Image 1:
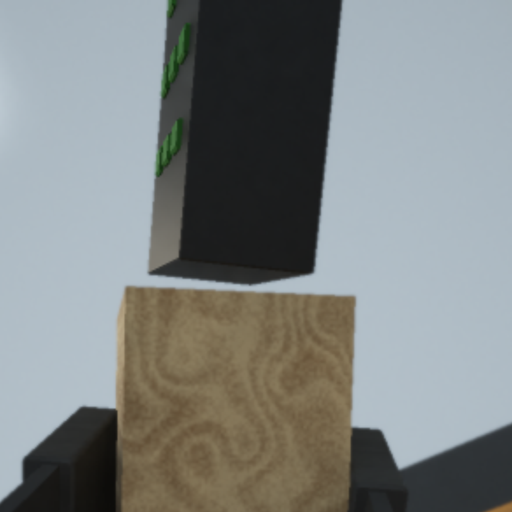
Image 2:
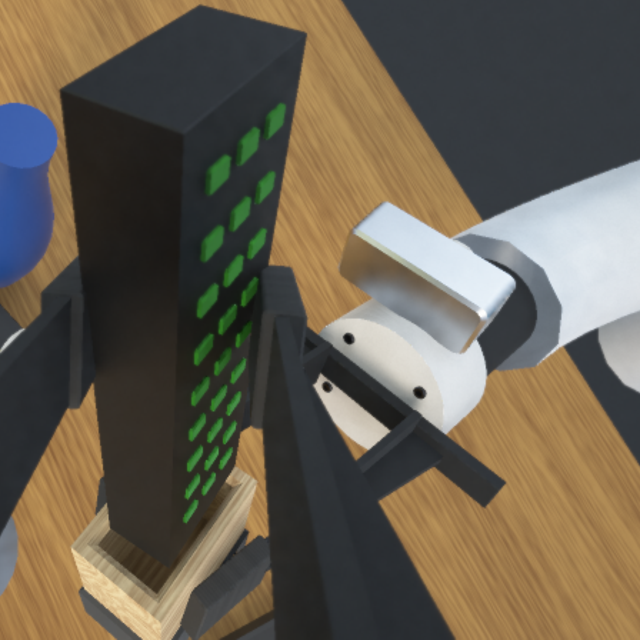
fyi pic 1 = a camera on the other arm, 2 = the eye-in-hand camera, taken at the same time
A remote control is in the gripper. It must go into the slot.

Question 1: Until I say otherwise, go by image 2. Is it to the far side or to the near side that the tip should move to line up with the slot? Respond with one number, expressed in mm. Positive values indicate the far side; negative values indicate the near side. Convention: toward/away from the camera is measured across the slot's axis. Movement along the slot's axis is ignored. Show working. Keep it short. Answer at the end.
Image 2: tip at [174, 496], slot at [167, 512]
Image 1: tip at [220, 274], slot at [216, 308]
Let g be the gap along the axis, d the offset away from image 2's camera, and s the offset to the right in image 2
s ≈ 1.9 mm
In image 2 it looks 4.2 mm out along the axis: 0.35 g + 0.94 d - 0.01 s = 4.2
In image 1 it looks 5.1 mm out along the axis: 0.99 g + 0.08 d + 0.07 s = 5.1
Solving: g = 4.8 mm, d = 2.7 mm
Final answer: -2.7
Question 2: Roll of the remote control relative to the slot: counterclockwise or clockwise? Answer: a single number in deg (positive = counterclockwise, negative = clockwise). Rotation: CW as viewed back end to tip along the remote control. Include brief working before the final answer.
Across its tip, its midline runs from [146, 479] to [203, 514]
Matched to the slot, that would run from [147, 477] to [202, 516]
So it's rolled about 4° counterclockwise
Final answer: 4
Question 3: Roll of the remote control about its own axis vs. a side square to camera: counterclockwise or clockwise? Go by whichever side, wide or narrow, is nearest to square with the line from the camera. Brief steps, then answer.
Across its tip, its midline runs from [146, 479] to [203, 514]
Square to the camera, that would run from [140, 494] to [208, 498]
So it's rolled about 31° clockwise
Final answer: Clockwise
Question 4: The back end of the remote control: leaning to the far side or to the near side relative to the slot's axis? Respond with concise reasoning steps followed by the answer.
If it were straight, the remote control would be seen about 22° from end-on
It's seen about 27° from end-on
Its back end leans 27 - 22 = 5° to the far side, so its tip points to the near side
Final answer: Far side
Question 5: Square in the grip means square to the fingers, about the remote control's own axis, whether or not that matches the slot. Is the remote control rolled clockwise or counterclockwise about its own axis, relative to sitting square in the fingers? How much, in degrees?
Clockwise, 26°
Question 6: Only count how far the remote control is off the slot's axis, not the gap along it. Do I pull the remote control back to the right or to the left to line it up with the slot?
left
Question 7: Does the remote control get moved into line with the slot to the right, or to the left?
left
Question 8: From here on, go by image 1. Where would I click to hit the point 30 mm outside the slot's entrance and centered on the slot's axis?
[221, 112]
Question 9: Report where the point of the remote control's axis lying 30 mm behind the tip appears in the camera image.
[239, 67]
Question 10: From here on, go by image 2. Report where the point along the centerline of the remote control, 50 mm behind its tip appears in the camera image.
[179, 385]
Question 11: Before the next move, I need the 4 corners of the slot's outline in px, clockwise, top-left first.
[176, 444], [233, 484], [157, 592], [96, 542]
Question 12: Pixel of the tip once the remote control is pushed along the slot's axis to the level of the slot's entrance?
[174, 503]
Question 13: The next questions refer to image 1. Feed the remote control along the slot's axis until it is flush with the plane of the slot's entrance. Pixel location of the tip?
[220, 306]
